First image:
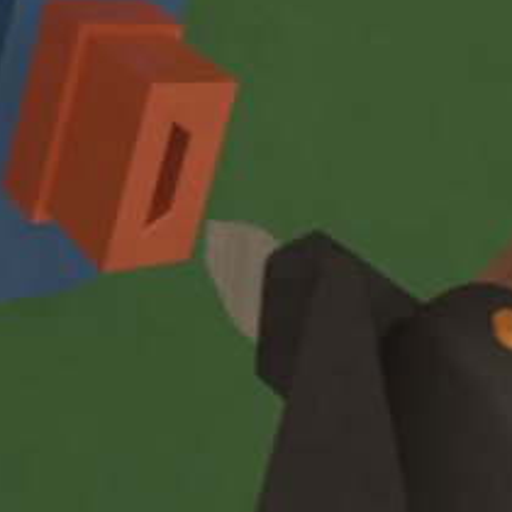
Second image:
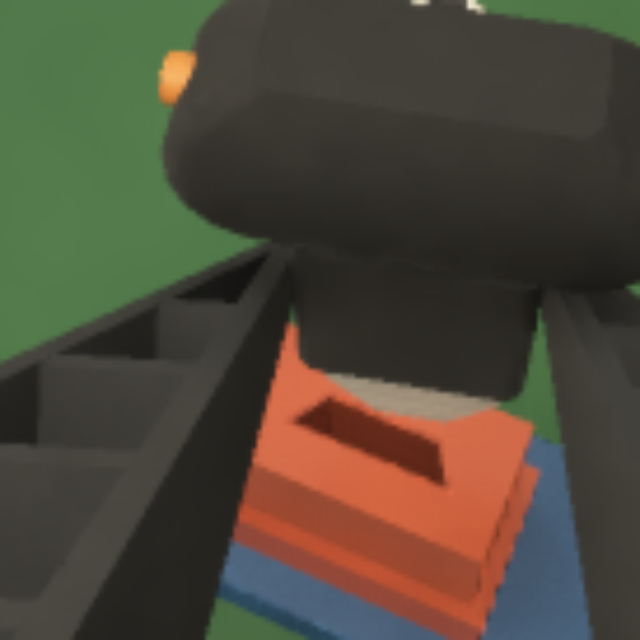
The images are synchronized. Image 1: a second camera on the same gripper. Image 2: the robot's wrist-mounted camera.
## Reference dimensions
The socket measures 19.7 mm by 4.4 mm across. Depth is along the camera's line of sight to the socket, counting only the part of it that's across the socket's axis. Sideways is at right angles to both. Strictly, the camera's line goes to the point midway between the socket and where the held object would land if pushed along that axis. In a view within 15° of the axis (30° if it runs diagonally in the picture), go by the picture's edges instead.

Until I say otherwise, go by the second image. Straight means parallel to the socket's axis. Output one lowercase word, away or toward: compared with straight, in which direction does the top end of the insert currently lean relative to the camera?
away
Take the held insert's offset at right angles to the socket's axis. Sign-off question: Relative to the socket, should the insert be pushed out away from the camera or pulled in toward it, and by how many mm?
Out away from the camera, 1.6 mm
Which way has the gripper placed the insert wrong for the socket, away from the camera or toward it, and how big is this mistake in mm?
Toward the camera, 1.6 mm.
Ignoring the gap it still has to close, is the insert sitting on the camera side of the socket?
Yes
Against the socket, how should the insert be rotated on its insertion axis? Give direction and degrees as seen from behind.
Clockwise 13°
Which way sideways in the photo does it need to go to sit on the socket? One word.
left
